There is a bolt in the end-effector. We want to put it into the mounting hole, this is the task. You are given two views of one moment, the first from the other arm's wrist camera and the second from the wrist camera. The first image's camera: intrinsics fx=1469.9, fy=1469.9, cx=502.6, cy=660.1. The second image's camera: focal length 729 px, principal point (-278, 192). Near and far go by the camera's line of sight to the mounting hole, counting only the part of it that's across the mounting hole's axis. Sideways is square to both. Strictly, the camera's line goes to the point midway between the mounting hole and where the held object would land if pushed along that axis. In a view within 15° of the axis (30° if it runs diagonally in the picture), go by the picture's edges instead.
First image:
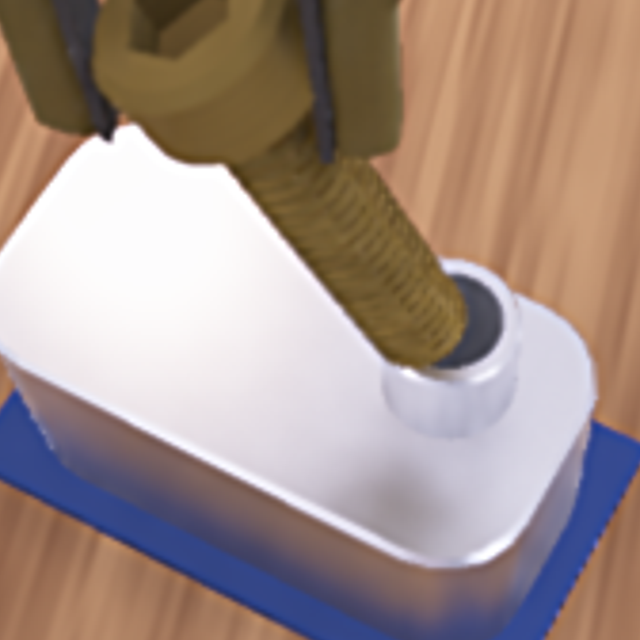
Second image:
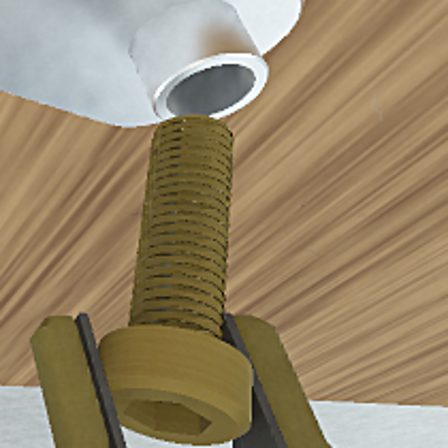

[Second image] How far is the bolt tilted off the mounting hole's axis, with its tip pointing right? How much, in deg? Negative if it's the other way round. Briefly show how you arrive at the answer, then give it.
Tip at (192, 136)
50 mm back along its center line: (167, 405)
If it were straight, that would be at (325, 429)
The difference has a component of 133.6 px left
At about 8.68 px/mm, that's 133.6 / 8.68 = 15.4 mm
Its back end leans asin(15.4 / 50) = 18° that way, so its tip points right
=> +18
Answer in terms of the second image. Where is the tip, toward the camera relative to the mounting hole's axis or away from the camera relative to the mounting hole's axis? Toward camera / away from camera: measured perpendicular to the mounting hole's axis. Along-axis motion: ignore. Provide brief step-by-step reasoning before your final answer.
The second image: tip at (192, 136), mounting hole at (209, 92)
The first image: tip at (420, 325), mounting hole at (448, 320)
Let g be the gap along the axis, d the offset away from the second image's camera, and s the offset to the right in the second image
s ≈ -5.0 mm
In the second image it looks 5.9 mm out along the axis: 0.81 g + 0.58 d + 0.01 s = 5.9
In the first image it looks -0.6 mm out along the axis: 0.52 g - 0.72 d + 0.46 s = -0.6
Solving: g = 6.0 mm, d = 1.9 mm
=> Away
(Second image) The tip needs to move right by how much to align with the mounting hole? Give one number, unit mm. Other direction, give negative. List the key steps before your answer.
Tip at (192, 136), mounting hole at (209, 92)
Gap along the axis ≈ 5.9 mm
Pushed straight in, it lands at (180, 110)
Its miss has a component of 34.6 px left
Scale that way ≈ 6.88 px/mm
Offset = 34.6 / 6.88 = 5.0 mm
=> +5.0
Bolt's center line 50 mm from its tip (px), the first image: (189, 23)
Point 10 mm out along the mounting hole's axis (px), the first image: (448, 272)
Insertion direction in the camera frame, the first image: [-0.04, 0.32, 0.95]
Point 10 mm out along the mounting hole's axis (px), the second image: (232, 137)
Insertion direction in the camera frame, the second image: [0.02, -0.81, 0.58]
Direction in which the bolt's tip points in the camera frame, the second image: [0.39, -0.77, 0.50]
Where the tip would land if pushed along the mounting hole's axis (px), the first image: (421, 352)
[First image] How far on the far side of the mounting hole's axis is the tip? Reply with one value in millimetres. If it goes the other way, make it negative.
-4.3
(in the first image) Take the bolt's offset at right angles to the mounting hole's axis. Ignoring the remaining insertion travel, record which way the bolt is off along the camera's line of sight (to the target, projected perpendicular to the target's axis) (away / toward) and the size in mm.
Toward, 4.3 mm
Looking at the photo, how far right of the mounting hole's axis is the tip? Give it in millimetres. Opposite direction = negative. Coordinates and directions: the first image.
-3.3
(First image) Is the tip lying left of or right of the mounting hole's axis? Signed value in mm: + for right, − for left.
-3.3
